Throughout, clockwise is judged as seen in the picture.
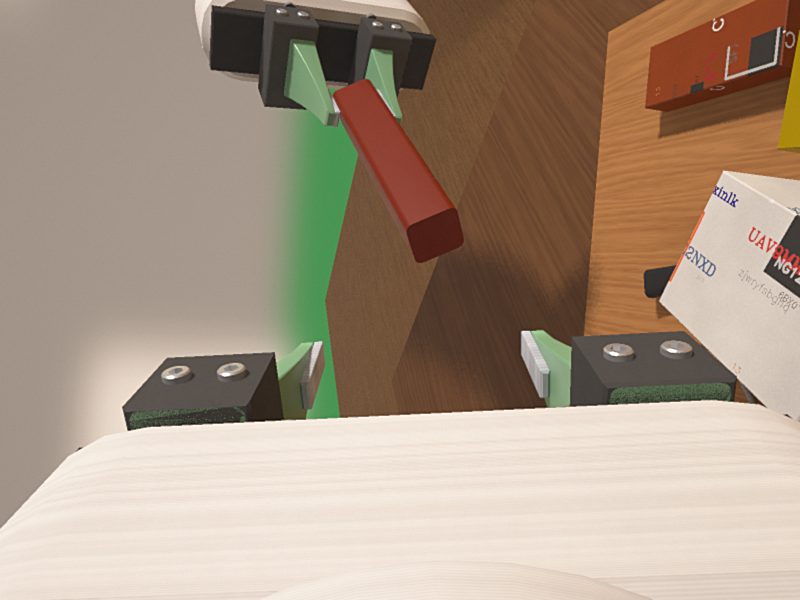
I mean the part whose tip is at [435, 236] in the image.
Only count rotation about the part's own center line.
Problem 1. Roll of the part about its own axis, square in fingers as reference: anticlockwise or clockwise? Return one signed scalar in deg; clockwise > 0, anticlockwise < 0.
-28
